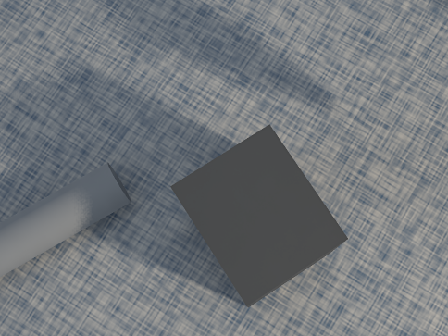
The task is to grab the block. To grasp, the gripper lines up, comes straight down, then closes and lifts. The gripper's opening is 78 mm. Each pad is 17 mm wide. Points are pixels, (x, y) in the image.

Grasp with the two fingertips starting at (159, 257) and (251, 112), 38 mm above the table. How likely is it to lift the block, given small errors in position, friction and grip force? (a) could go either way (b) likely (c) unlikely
a
